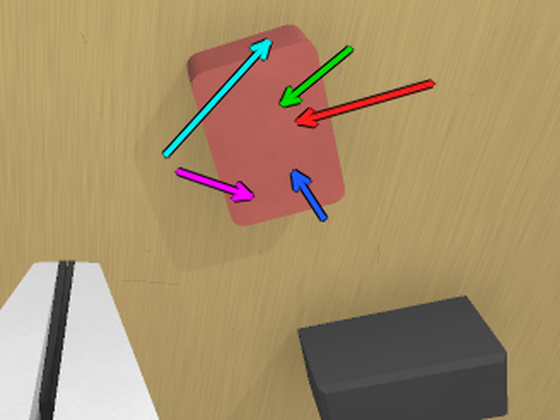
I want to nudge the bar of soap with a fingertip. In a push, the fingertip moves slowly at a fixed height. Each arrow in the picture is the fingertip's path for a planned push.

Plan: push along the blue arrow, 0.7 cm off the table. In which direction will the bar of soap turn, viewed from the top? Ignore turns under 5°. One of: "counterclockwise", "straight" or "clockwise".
straight
